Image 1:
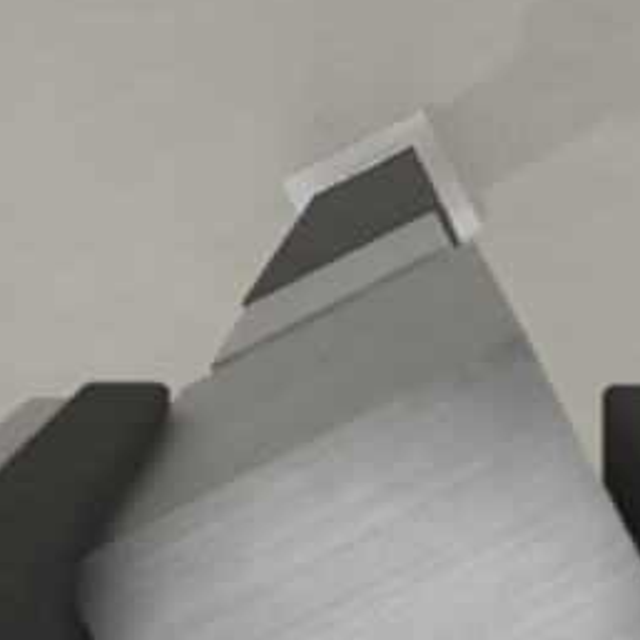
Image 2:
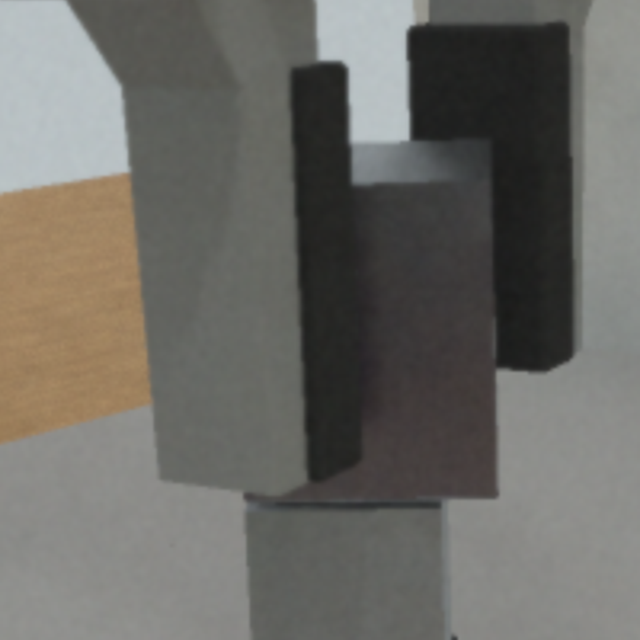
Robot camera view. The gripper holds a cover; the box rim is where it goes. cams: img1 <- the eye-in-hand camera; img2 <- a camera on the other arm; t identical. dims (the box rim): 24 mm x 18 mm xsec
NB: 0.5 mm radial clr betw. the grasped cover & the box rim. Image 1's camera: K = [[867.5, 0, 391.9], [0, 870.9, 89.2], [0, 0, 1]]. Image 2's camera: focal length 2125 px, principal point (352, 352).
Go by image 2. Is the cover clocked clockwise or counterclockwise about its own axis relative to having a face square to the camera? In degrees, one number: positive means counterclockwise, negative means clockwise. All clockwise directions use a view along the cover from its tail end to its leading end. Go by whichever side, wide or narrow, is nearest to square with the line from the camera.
-4

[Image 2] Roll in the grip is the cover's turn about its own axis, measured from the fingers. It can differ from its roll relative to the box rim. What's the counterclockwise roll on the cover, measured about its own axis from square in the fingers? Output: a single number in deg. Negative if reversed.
+27

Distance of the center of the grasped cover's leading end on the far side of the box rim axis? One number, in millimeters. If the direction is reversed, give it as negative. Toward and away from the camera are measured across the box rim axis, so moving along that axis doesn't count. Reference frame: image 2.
-0.2
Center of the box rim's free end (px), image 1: (372, 393)
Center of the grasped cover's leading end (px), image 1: (386, 427)
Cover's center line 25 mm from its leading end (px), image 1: (385, 593)
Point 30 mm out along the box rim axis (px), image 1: (363, 585)
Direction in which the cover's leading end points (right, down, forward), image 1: [0.00, -0.01, 1.00]
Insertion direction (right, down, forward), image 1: [0.00, -0.01, 1.00]
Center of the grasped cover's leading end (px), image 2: (379, 459)
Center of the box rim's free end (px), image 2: (350, 473)
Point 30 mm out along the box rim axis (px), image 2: (338, 165)
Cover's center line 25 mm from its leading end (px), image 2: (369, 202)
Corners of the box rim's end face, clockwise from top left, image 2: (270, 443), (446, 439), (440, 508), (244, 512)
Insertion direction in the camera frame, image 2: [0.04, 0.98, 0.22]
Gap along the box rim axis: 1.4 mm
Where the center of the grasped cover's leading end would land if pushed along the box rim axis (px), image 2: (379, 473)
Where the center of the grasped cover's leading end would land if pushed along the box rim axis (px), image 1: (386, 421)
